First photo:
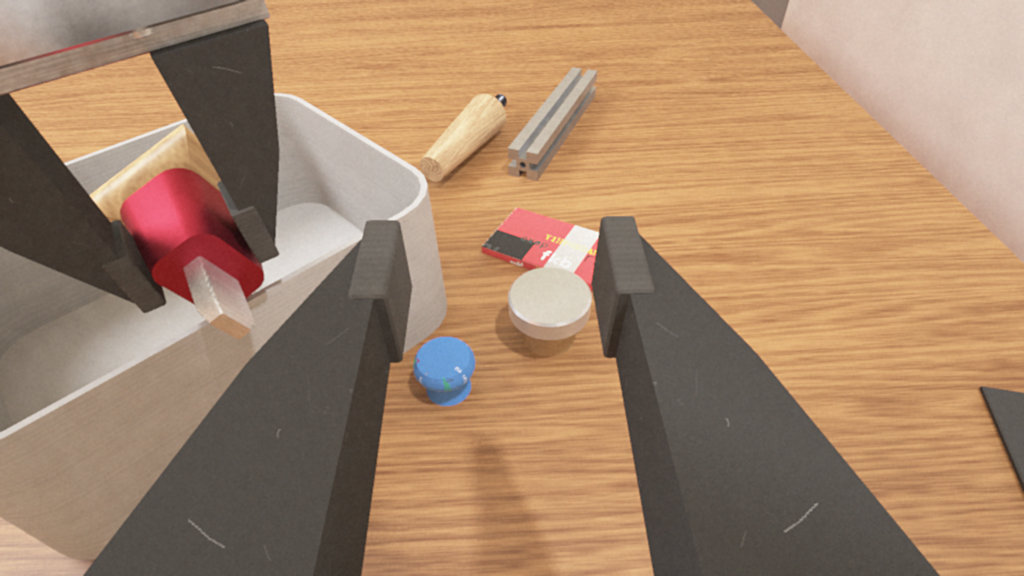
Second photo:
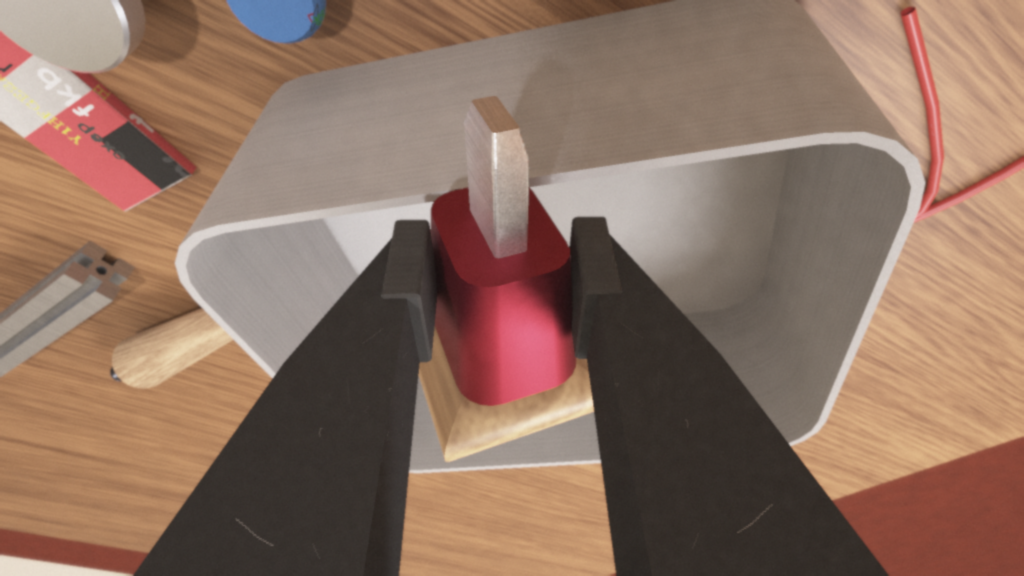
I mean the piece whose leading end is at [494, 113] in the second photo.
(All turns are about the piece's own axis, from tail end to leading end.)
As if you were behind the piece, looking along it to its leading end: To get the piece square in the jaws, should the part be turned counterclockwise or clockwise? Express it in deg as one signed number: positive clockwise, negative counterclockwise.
-19
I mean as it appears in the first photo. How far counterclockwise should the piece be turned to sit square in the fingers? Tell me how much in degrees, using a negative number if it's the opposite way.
-19
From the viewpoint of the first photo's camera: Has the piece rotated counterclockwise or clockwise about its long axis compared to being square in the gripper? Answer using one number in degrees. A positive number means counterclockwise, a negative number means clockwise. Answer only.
19
